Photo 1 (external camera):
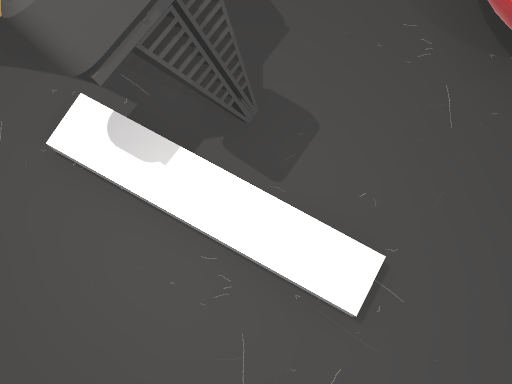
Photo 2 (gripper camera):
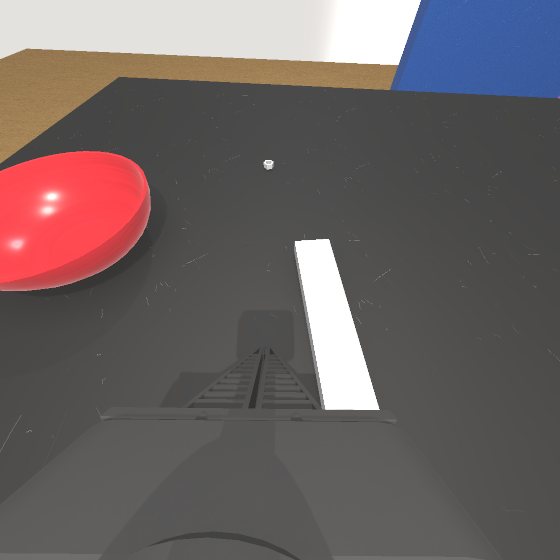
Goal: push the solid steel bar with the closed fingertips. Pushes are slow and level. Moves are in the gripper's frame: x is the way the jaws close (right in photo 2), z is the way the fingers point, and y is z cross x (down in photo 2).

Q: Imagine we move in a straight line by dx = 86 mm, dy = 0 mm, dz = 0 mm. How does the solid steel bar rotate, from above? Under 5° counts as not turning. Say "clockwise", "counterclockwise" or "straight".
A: counterclockwise

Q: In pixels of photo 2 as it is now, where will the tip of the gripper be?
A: (372, 350)

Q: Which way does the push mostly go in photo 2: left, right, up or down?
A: right

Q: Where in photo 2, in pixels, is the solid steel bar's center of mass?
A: (332, 336)

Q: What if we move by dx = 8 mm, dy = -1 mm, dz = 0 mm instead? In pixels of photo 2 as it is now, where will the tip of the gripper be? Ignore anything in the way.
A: (275, 348)
